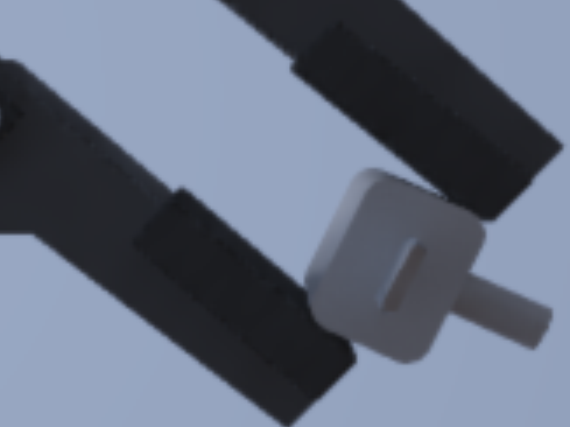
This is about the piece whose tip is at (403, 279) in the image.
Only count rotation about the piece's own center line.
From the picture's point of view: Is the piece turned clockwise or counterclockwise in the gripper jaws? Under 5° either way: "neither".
Counterclockwise
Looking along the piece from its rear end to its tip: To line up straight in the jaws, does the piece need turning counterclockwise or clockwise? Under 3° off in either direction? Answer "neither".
Counterclockwise
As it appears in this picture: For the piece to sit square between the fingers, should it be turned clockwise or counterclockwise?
Clockwise
